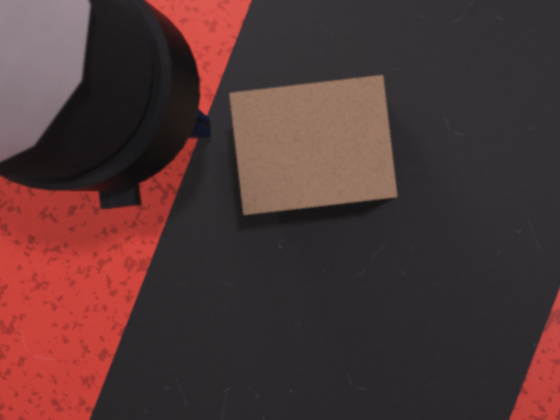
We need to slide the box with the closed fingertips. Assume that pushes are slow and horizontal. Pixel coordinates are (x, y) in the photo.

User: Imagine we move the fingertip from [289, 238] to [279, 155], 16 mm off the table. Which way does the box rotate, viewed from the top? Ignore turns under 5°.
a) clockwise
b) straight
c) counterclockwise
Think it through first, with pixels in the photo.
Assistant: In the photo, it goes mostly up.
The center of mass is at [322, 150]. Projected to the push's height, it's at [326, 153].
The push's line passes left of the center of mass.
Pushing up, left of the center of mass, turns it clockwise.
Answer: a
